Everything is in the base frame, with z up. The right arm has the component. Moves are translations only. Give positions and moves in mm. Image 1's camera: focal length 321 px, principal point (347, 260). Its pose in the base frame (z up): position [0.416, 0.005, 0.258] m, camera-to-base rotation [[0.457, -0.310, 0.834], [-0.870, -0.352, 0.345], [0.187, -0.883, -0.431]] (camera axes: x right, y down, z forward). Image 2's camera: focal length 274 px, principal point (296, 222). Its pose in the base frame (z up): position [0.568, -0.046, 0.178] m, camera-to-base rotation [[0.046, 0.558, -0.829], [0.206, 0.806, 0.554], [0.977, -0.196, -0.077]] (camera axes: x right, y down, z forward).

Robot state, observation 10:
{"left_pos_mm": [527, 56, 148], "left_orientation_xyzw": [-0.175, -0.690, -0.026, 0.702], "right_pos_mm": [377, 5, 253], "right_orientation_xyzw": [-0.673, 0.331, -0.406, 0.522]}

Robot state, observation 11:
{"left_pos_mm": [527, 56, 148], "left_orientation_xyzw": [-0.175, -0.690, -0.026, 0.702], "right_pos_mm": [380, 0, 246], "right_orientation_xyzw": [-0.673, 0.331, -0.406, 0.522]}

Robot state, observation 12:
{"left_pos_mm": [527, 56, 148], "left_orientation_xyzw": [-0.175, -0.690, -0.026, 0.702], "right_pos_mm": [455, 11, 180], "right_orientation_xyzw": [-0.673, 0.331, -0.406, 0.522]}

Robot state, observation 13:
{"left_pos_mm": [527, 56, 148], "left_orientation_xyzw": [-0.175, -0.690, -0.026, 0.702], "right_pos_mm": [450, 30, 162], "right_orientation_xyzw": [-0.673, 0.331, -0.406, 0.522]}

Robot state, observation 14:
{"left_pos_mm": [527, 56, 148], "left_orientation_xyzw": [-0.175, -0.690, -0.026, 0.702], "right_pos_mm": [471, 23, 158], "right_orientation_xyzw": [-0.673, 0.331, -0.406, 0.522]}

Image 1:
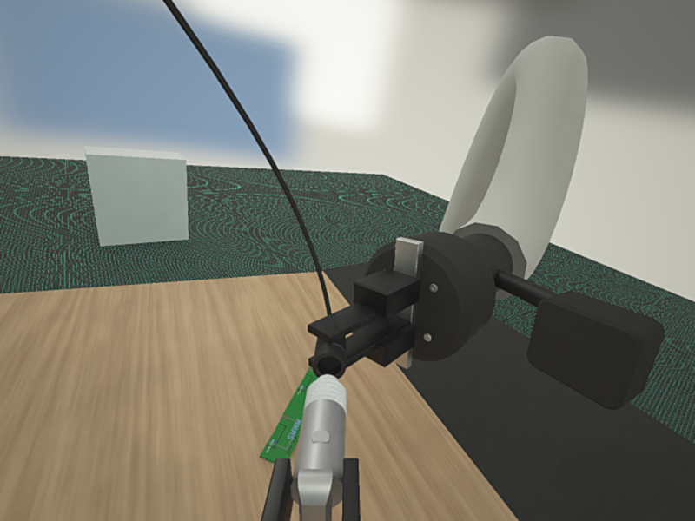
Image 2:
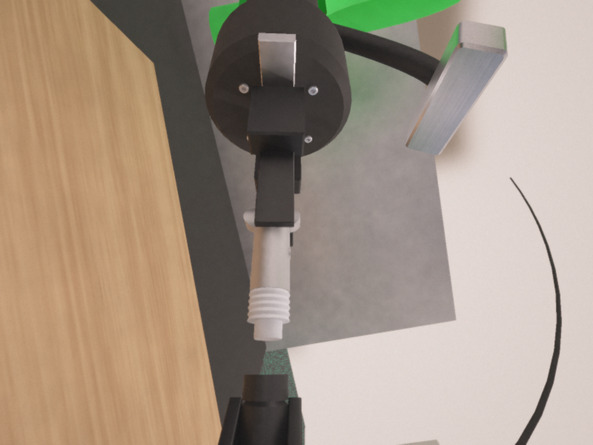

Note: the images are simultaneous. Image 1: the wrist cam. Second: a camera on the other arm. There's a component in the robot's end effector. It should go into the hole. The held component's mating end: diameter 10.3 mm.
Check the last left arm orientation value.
[-0.175, -0.690, -0.026, 0.702]

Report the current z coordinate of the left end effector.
148 mm

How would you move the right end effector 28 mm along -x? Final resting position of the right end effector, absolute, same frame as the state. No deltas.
[443, 23, 158]
